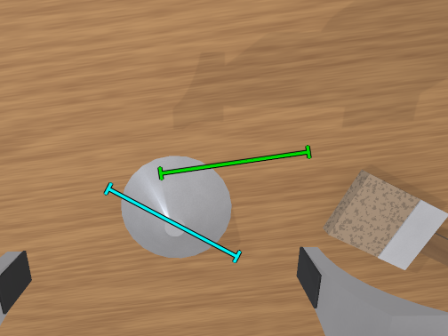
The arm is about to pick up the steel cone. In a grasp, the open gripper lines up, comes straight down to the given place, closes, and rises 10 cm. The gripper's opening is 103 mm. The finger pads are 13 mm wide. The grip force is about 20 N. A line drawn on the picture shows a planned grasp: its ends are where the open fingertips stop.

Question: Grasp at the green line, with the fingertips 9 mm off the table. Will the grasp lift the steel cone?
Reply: No.
